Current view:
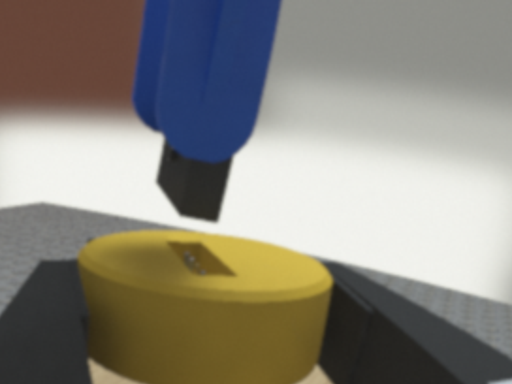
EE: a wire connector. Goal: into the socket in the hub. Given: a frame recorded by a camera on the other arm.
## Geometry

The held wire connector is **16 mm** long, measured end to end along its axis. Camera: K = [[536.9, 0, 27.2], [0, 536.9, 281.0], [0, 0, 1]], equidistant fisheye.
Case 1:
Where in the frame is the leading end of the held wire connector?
(183, 201)
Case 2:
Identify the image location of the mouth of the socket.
(197, 256)
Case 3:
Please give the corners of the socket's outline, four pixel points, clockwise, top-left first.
(165, 240), (201, 242), (239, 276), (193, 275)
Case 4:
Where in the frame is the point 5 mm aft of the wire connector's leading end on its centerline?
(189, 174)
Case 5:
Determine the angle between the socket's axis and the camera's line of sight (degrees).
77°
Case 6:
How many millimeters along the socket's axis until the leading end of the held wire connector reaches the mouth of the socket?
8.8 mm
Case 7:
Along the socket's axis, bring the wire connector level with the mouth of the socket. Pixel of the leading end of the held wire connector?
(179, 250)
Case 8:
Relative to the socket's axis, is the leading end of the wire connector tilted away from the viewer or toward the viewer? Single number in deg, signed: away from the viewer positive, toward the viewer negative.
+5
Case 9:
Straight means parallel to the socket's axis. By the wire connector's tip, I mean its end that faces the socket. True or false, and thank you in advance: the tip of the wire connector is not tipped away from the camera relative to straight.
False
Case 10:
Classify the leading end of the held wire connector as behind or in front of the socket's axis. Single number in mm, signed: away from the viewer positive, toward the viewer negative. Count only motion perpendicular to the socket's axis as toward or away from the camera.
+3.9
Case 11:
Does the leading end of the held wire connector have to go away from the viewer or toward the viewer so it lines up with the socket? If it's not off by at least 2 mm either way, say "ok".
toward
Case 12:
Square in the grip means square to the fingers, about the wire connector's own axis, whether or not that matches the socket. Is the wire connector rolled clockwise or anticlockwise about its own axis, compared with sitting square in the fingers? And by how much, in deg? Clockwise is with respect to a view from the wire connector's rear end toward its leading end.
0°
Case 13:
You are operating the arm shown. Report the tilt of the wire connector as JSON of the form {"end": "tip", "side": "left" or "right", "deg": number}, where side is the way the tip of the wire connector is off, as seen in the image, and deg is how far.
{"end": "tip", "side": "left", "deg": 9}
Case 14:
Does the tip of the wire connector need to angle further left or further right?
Further right
